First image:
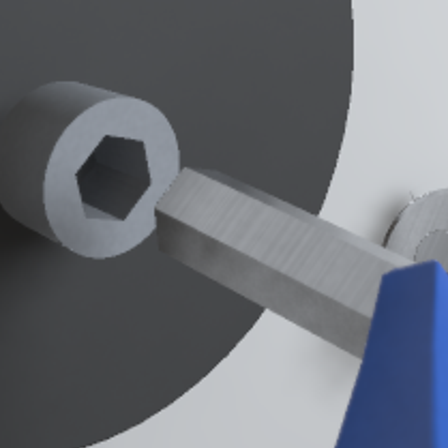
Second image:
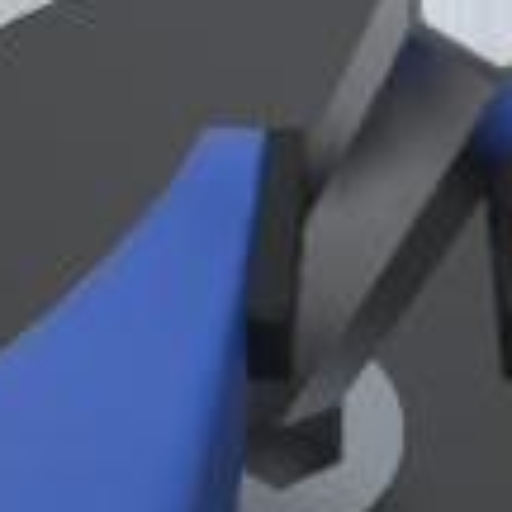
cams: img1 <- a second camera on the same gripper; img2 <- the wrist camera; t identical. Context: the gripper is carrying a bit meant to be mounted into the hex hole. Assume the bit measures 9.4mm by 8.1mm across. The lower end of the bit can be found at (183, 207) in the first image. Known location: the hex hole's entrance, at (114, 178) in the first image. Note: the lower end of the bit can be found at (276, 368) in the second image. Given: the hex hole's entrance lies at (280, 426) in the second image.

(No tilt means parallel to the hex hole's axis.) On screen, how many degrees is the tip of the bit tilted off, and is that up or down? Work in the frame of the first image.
3°, up
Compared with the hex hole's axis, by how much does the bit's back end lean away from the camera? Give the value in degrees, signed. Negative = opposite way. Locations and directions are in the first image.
9
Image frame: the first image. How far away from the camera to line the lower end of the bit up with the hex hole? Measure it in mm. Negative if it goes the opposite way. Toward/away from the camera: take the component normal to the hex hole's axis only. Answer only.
0.8
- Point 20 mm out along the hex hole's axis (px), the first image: (238, 229)
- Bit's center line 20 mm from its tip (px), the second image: (346, 252)
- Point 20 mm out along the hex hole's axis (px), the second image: (293, 326)
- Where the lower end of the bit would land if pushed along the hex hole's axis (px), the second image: (269, 430)
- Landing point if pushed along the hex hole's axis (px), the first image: (108, 177)
